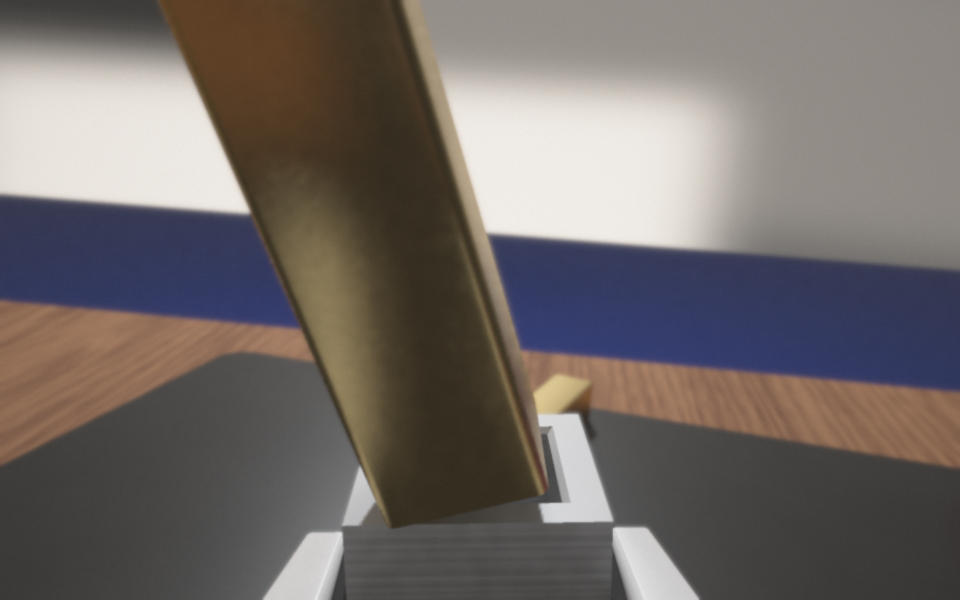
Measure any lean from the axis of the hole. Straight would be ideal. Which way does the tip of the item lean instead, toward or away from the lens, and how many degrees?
Away from the lens, 13°

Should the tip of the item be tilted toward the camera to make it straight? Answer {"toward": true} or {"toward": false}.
{"toward": true}

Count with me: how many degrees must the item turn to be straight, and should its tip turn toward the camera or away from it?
13 degrees, toward the camera.

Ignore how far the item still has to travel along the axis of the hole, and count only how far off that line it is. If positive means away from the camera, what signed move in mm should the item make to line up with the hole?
+8.1 mm

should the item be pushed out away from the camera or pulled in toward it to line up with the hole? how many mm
pushed out away from the camera, 8.1 mm

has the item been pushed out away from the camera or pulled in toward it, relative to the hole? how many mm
pulled in toward the camera, 8.1 mm

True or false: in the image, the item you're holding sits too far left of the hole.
True

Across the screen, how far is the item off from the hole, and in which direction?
1.5 mm to the left

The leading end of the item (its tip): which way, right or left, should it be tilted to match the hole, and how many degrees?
Left, 15°
